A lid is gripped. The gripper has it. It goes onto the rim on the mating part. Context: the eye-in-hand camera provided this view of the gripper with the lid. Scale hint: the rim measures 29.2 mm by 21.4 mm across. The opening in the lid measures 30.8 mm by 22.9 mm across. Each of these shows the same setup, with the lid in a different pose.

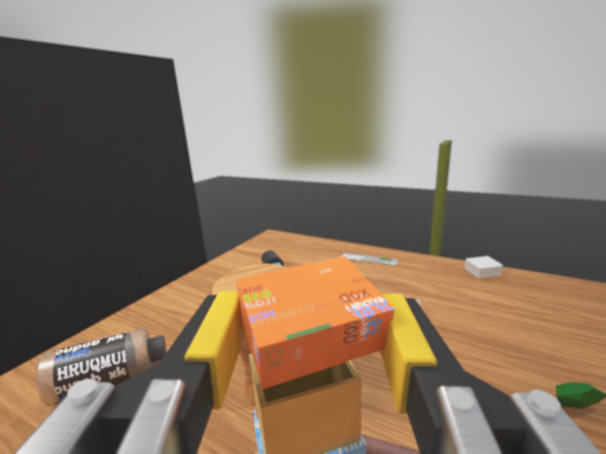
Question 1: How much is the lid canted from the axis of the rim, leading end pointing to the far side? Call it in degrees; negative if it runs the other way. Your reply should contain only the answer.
+7
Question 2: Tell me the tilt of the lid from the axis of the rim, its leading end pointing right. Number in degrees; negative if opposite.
-2
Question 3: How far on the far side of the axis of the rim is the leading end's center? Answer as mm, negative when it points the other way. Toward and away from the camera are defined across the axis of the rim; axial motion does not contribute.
+0.4
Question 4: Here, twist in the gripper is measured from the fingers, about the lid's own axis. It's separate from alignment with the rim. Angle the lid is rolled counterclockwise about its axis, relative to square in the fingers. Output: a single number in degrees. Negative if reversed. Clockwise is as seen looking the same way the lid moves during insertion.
+22
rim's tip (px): (301, 365)
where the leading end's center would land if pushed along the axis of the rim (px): (311, 364)
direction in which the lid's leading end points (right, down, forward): [0.01, 0.90, 0.44]

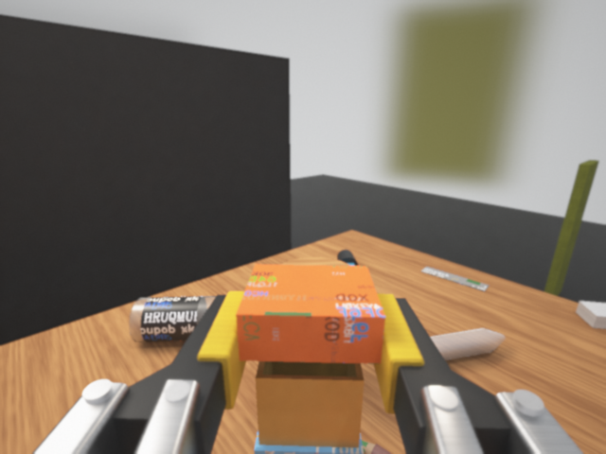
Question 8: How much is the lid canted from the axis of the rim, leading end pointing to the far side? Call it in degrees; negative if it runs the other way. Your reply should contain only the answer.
0
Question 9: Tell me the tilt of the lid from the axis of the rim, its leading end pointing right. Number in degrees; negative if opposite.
0
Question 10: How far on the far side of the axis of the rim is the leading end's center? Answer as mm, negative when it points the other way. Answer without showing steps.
0.0
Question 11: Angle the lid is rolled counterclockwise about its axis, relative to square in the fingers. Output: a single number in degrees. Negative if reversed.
0
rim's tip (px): (309, 352)
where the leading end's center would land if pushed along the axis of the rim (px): (309, 352)
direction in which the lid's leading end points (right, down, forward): [0.00, 0.95, 0.32]

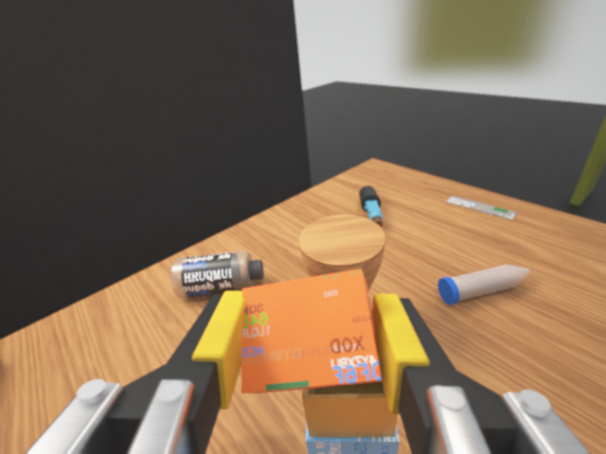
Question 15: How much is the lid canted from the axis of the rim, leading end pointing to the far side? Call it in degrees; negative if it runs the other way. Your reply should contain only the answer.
+29
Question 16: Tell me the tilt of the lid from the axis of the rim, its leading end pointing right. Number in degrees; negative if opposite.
+10
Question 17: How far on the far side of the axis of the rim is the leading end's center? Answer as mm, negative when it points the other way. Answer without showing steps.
-0.4
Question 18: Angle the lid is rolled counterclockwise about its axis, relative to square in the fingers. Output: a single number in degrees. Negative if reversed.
+6
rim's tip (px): (347, 365)
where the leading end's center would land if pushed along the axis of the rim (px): (319, 368)
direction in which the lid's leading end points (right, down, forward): [0.27, 0.44, 0.86]
